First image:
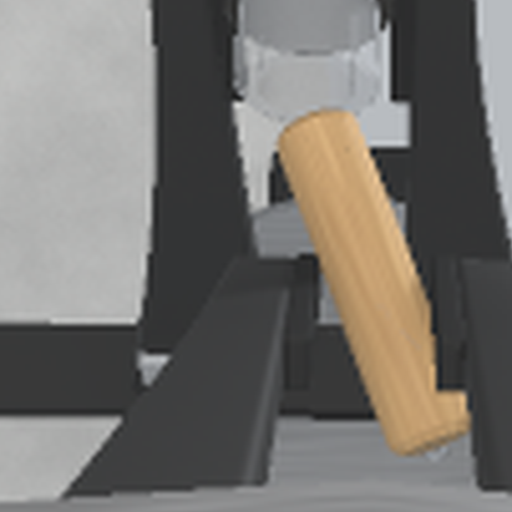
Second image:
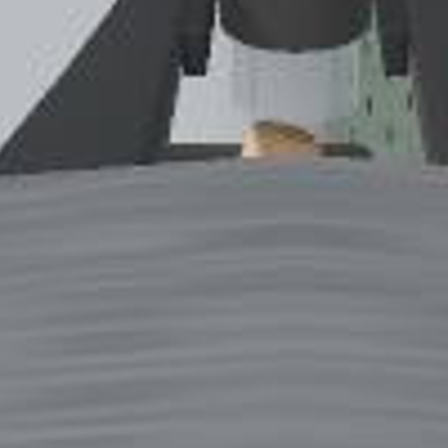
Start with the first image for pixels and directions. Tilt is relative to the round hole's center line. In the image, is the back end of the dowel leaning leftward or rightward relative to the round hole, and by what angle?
Rightward, 21°

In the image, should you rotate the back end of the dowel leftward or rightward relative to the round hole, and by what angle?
Leftward, 21°

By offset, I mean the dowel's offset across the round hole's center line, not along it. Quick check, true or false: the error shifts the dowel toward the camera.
False

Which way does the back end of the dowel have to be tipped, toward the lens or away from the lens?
Toward the lens

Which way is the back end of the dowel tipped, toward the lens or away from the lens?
Away from the lens

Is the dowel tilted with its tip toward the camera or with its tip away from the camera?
It's tilted 9° with its tip toward the camera.
